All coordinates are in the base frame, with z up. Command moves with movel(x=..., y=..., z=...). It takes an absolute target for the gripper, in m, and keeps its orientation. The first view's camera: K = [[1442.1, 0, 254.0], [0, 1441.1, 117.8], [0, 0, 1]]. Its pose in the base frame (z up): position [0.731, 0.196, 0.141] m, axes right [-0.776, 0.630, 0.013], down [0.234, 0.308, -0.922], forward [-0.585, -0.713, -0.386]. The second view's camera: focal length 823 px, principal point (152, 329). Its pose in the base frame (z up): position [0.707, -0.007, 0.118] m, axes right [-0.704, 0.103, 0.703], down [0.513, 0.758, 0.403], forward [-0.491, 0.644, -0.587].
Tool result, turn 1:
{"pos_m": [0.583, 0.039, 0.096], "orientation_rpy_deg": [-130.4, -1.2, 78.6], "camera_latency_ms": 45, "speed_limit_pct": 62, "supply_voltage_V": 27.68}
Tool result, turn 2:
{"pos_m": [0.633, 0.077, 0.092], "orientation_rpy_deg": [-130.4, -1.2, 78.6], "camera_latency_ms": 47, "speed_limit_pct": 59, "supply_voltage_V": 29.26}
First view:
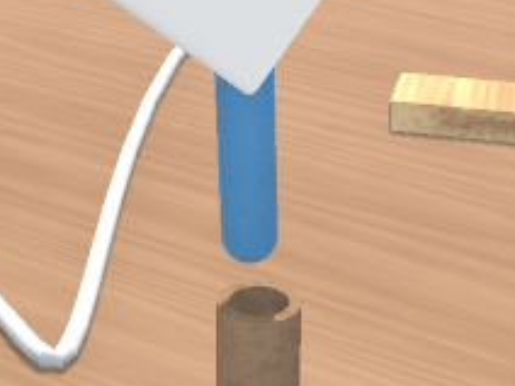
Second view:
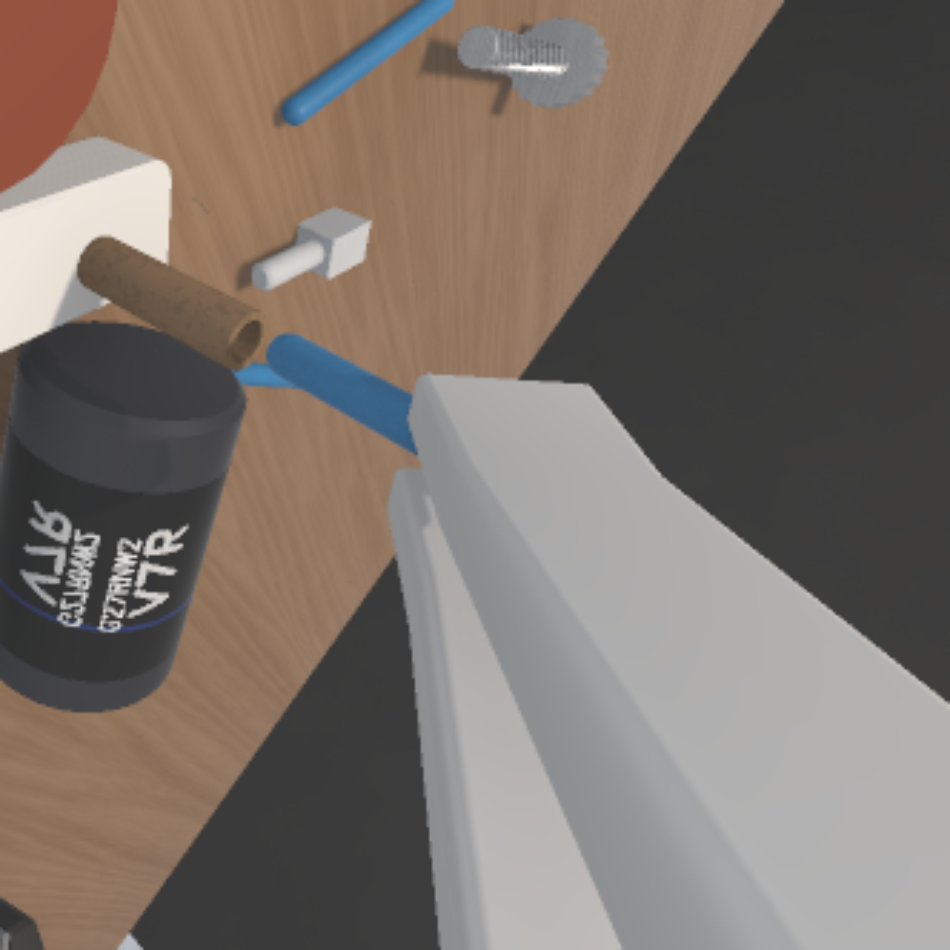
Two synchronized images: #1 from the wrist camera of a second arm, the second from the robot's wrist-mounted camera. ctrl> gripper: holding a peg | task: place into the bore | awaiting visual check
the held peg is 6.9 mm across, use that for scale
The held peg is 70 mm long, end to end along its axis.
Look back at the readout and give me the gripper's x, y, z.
[0.633, 0.077, 0.092]
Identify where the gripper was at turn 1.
[0.583, 0.039, 0.096]
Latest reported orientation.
[-130.4, -1.2, 78.6]
